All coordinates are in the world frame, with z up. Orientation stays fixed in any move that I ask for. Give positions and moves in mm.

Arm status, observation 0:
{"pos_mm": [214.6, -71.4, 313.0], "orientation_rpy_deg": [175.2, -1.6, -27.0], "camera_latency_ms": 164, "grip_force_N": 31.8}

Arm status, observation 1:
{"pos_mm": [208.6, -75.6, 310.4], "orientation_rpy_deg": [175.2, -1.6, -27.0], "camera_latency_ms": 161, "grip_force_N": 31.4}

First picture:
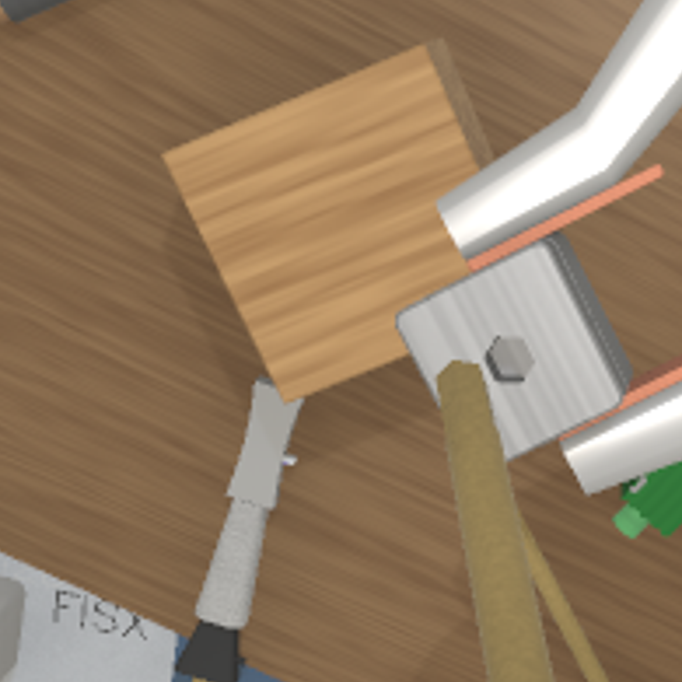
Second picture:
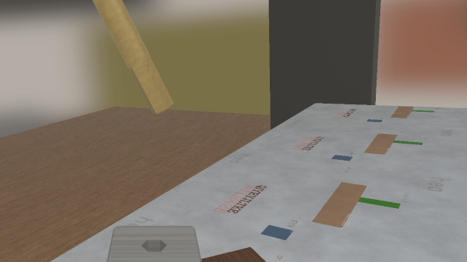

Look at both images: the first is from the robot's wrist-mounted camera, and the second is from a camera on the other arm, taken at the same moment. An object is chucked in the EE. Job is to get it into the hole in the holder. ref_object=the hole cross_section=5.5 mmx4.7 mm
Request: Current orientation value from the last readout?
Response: [175.2, -1.6, -27.0]
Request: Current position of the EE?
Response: [208.6, -75.6, 310.4]
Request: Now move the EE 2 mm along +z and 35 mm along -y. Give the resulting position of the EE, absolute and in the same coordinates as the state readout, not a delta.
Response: [208.6, -110.6, 312.4]
